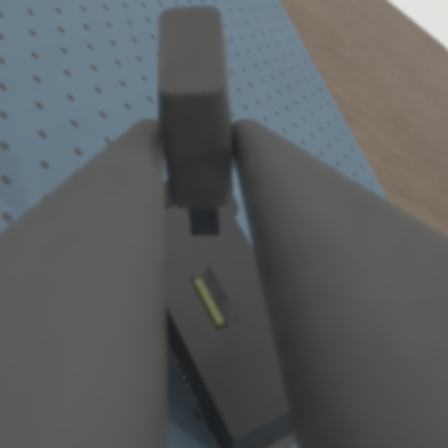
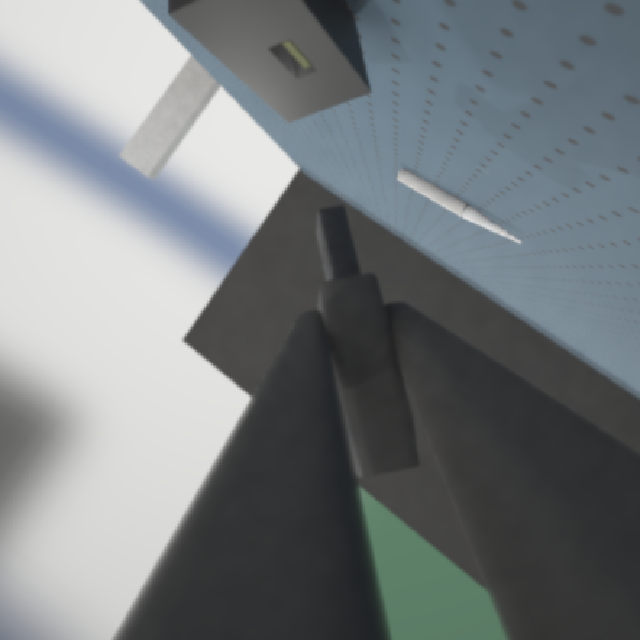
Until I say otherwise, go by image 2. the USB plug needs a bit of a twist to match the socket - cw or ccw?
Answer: ccw
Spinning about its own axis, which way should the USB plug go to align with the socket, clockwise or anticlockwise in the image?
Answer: It should go anticlockwise.
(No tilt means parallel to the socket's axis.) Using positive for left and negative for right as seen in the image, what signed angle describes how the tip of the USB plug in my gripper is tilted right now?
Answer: 3.4°
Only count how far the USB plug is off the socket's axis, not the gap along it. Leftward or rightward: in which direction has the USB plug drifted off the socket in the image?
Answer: Rightward
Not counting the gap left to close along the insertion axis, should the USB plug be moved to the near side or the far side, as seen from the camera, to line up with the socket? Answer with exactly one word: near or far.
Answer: near
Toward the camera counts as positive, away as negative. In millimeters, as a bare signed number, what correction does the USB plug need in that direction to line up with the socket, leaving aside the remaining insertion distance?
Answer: 3
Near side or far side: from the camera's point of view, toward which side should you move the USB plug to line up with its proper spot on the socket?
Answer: Near side
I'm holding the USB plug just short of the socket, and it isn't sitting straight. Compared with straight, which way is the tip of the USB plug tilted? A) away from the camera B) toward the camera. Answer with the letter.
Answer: B
